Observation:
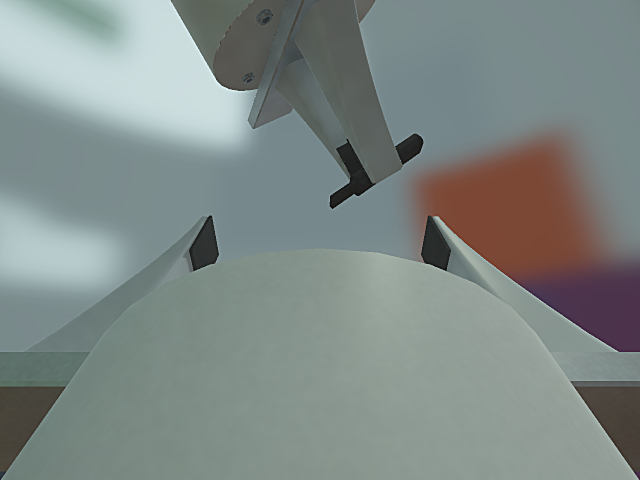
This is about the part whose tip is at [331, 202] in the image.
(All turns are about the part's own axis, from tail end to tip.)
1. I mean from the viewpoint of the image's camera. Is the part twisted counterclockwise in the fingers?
Yes

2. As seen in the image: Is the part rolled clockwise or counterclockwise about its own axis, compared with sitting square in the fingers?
Counterclockwise

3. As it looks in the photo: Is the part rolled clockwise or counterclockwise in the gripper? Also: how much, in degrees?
Counterclockwise, 31 degrees

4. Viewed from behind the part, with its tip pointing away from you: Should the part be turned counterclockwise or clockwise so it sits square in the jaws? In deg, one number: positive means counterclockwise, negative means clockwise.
31
